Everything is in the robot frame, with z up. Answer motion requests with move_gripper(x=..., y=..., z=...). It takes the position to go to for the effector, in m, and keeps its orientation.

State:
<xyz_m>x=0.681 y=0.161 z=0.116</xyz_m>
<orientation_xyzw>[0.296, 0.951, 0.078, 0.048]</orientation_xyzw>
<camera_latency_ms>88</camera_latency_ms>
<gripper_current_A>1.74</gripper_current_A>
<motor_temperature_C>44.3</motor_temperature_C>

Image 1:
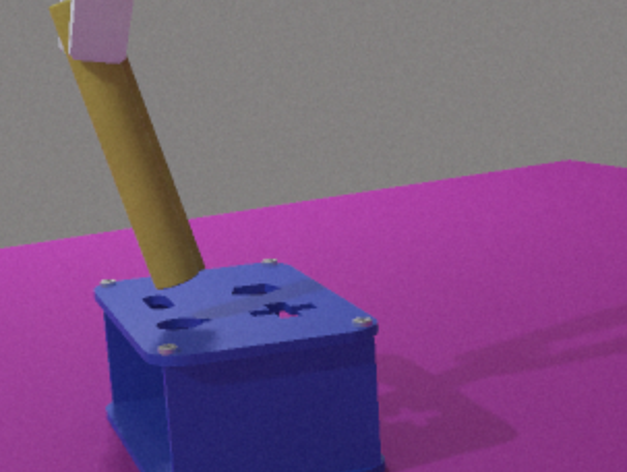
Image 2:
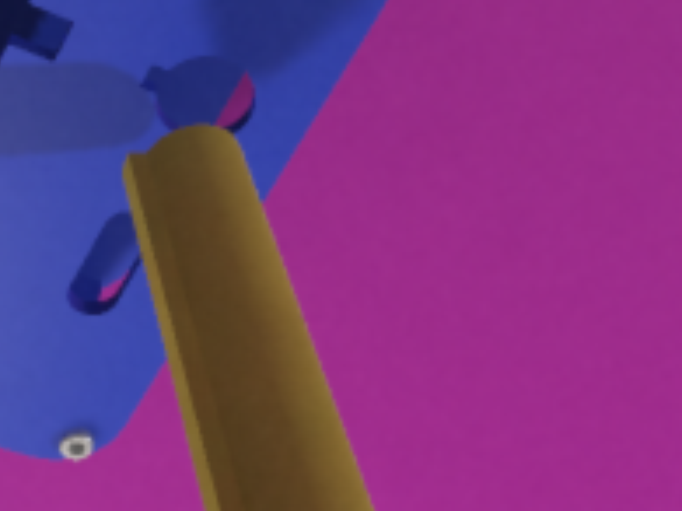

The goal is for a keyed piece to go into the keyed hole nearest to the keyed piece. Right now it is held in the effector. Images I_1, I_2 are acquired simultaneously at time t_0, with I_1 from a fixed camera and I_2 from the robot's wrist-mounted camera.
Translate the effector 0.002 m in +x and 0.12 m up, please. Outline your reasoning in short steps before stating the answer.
Now at x=0.681 y=0.161 z=0.116
Move by x=0.002 y=0.000 z=0.120
x: 0.681 + 0.002 = 0.683
y: 0.161 + 0.000 = 0.161
z: 0.116 + 0.120 = 0.236
Final answer: move_gripper(x=0.683, y=0.161, z=0.236)
